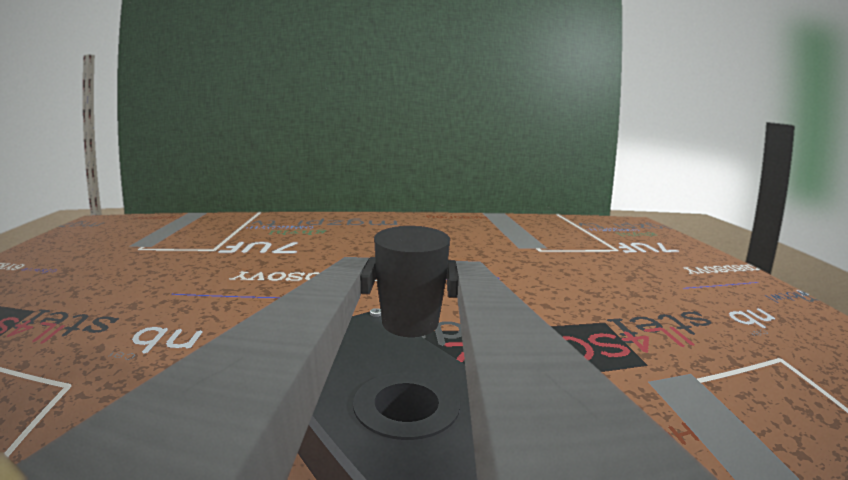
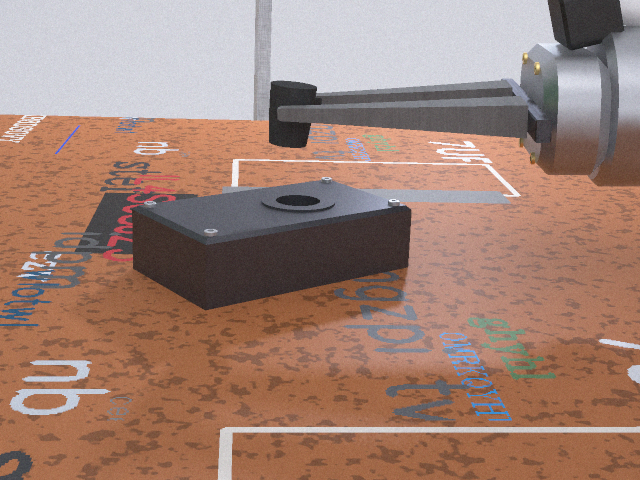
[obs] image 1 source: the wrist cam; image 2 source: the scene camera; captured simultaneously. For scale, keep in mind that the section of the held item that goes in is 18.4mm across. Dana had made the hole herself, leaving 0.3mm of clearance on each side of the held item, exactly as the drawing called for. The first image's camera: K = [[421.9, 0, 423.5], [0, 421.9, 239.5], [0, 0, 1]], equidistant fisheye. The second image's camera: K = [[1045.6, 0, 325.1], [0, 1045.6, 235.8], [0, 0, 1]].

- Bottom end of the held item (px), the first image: x=410, y=321
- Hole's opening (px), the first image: x=406, y=401
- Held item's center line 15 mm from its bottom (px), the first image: x=411, y=273
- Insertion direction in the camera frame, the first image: [-0.03, 0.96, 0.28]
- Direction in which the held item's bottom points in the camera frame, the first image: [-0.03, 0.94, 0.35]
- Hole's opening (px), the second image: x=297, y=200
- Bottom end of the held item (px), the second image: x=287, y=143
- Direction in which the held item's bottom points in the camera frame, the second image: [-0.11, 0.95, 0.28]
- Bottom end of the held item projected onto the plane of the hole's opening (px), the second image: x=286, y=199
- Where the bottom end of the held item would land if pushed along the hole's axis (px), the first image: x=409, y=391
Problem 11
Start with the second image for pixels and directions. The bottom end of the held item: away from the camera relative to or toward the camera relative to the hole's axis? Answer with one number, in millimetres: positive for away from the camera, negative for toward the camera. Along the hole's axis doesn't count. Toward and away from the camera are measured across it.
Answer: +0.8
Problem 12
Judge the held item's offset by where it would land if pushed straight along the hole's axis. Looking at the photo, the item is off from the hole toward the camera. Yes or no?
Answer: No
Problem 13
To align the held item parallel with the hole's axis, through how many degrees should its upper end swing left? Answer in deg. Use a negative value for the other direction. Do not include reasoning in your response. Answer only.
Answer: +4
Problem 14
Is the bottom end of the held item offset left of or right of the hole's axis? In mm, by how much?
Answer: Left, 5.0 mm
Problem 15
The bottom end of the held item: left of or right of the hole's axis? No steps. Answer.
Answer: Left
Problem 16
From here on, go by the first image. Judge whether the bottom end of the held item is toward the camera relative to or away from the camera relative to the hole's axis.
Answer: Away
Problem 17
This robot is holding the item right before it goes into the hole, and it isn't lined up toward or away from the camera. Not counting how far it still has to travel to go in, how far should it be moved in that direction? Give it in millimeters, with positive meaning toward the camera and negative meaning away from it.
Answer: +5.0 mm
